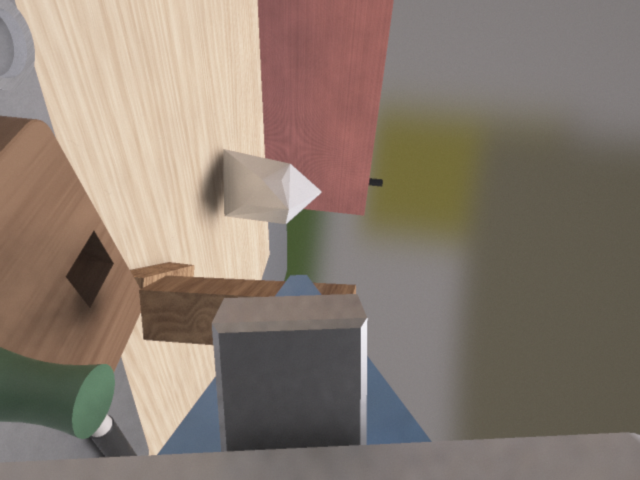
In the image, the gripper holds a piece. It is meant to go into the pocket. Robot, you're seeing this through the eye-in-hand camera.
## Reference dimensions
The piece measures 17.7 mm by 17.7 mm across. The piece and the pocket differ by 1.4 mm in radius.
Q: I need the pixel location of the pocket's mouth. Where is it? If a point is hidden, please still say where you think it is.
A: [91, 269]

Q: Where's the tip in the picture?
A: [155, 306]

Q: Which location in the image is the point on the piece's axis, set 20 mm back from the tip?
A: [208, 309]

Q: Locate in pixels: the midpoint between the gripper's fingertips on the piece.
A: [299, 311]

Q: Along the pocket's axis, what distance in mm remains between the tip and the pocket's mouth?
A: 25.4 mm

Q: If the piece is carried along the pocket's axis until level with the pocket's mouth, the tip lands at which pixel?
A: [86, 297]

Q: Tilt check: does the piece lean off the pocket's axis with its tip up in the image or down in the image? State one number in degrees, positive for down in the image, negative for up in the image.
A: 3.7

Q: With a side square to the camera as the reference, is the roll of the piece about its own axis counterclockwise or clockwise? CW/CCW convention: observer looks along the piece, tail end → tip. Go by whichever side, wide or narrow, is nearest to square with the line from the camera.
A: counterclockwise

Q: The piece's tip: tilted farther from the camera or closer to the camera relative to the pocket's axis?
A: farther

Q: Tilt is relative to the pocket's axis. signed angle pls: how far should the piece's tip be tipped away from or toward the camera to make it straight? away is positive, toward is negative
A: -6.1°

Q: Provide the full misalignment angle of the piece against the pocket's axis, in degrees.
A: 7.1°
